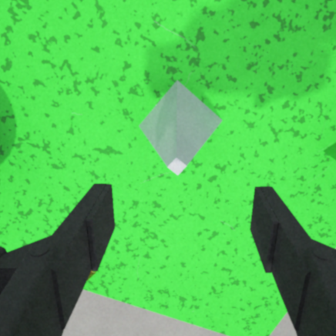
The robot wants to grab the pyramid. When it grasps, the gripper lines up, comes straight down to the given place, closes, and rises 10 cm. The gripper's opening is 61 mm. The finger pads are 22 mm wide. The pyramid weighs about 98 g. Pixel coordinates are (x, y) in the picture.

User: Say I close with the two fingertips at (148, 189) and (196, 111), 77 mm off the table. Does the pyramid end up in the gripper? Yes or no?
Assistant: Yes
